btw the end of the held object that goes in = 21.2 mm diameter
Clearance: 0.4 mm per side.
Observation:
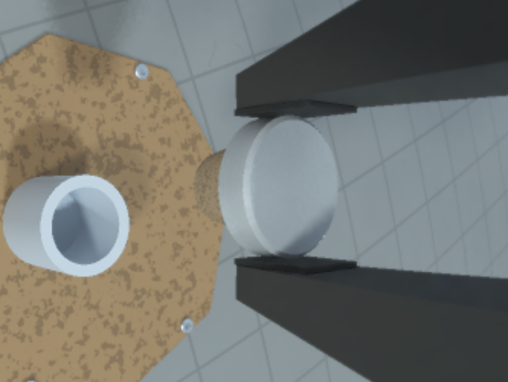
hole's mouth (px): (86,226)
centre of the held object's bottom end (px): (220,187)
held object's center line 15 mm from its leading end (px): (264,187)
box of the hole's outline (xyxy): [51, 187, 119, 264]
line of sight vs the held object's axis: 41°
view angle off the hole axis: 29°
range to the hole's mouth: 18.3 cm
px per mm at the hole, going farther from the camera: 3.1
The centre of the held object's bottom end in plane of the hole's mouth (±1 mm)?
no
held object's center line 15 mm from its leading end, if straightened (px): (264,187)
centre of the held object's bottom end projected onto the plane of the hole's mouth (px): (122,187)
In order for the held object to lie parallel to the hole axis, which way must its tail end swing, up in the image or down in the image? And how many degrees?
0°
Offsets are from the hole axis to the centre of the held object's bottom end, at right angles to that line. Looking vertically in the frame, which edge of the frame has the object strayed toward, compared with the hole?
The top edge
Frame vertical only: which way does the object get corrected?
Toward the bottom
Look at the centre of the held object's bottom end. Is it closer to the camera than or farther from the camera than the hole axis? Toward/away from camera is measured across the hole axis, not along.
farther
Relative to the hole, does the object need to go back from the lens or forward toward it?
Forward toward the lens, 11.3 mm.
